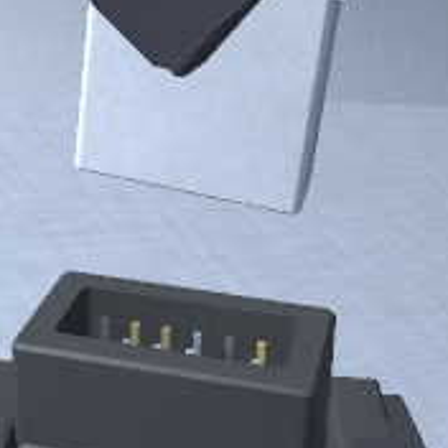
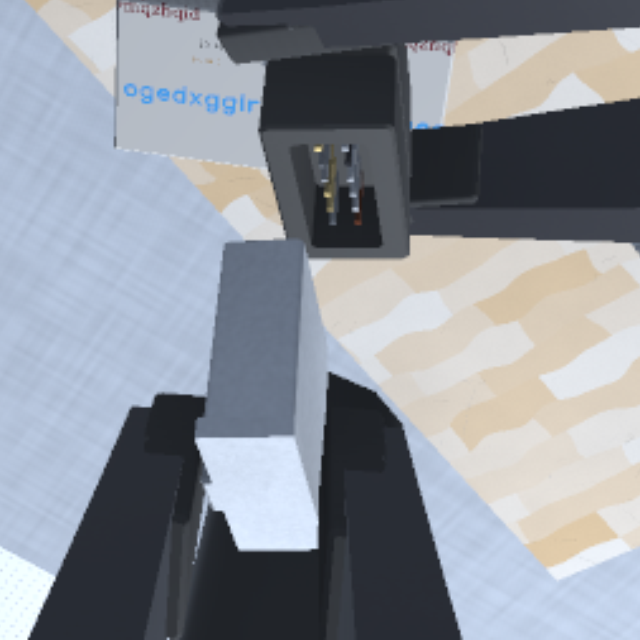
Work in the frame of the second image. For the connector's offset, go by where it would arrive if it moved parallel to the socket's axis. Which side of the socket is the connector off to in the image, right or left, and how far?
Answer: Left, 5.8 mm
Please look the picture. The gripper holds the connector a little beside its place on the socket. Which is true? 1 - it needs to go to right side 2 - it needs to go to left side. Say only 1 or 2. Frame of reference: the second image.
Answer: 1
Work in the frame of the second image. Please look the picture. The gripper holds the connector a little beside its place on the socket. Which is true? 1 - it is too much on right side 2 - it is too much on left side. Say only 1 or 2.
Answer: 2
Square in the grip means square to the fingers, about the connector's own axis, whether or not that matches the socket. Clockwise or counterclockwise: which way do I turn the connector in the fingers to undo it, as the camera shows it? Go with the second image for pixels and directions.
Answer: clockwise
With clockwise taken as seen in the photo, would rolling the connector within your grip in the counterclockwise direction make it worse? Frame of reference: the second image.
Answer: Yes
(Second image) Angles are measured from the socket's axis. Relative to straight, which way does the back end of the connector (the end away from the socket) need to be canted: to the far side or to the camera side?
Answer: Far side
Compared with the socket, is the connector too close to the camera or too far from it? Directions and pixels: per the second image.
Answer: Too far
